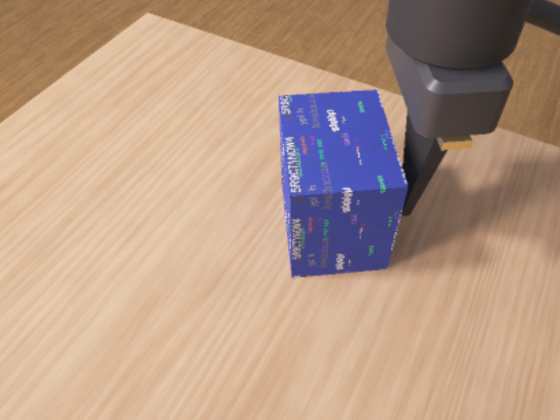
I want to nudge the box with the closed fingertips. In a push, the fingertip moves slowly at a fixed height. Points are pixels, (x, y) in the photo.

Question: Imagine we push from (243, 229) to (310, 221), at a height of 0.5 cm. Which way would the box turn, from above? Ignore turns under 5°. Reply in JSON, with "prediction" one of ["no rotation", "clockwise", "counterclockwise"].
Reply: {"prediction": "no rotation"}
